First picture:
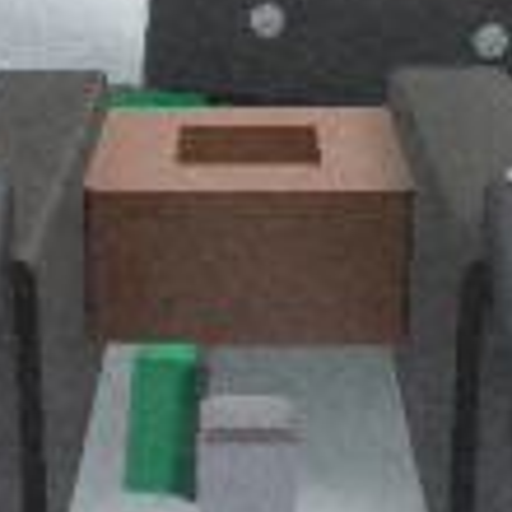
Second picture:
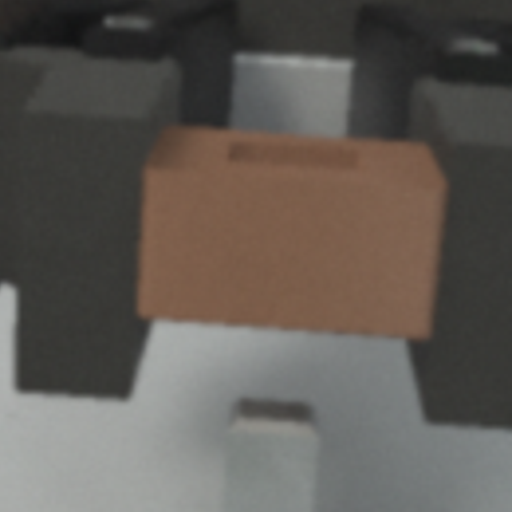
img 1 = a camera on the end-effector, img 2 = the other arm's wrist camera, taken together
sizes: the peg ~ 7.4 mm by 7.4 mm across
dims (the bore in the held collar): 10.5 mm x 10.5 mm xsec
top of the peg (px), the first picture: (247, 412)
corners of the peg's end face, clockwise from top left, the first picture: (211, 396), (283, 396), (285, 428), (210, 428)

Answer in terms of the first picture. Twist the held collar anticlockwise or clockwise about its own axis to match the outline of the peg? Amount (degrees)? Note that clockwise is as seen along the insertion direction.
0 degrees
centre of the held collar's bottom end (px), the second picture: (284, 296)
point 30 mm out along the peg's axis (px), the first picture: (248, 30)
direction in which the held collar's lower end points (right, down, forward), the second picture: [-0.06, 0.94, 0.33]
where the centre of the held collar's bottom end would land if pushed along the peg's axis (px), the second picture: (274, 413)
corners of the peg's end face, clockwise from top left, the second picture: (241, 397), (308, 403), (309, 423), (239, 418)
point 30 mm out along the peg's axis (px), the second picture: (305, 41)
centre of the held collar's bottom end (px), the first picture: (247, 288)
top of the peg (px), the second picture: (274, 410)
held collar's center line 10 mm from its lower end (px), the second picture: (294, 173)

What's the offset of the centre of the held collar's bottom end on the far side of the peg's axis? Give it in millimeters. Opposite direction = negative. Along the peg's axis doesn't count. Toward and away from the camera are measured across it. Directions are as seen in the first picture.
0.8
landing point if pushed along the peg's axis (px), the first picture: (247, 407)
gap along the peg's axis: 9.9 mm

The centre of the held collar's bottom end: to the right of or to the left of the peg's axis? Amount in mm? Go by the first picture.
0.0 mm

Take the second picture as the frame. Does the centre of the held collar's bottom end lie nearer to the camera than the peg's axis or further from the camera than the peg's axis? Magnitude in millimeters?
nearer, 0.8 mm
